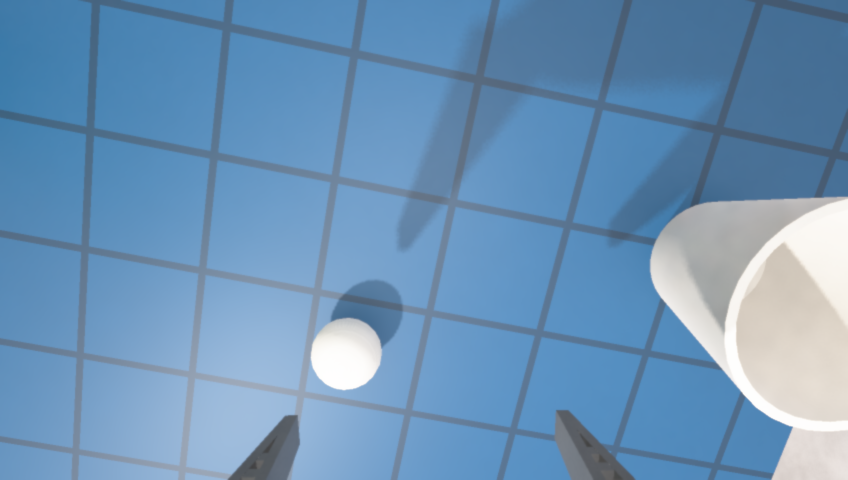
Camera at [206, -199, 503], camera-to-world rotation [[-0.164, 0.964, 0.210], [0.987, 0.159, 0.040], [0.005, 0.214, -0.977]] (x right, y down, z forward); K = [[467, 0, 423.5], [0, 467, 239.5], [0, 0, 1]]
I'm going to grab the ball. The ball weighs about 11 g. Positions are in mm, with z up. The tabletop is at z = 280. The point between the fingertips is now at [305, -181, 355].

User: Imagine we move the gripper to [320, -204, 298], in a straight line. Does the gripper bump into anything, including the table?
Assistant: No

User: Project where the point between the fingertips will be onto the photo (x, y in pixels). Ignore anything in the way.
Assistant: [373, 375]

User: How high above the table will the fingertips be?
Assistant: 18 mm

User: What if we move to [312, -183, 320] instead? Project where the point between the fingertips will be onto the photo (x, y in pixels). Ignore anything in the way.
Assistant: [419, 392]
